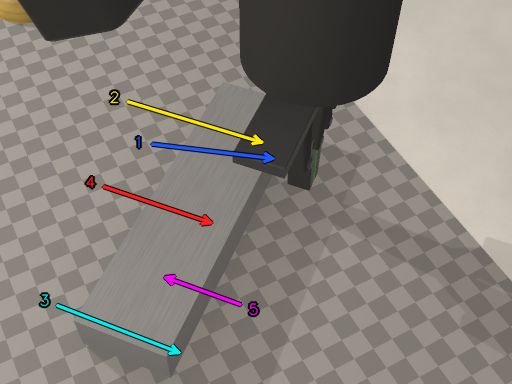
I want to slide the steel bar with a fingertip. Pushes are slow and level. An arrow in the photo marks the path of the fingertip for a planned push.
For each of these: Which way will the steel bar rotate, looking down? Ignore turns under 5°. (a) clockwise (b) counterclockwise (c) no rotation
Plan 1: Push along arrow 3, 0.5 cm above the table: b
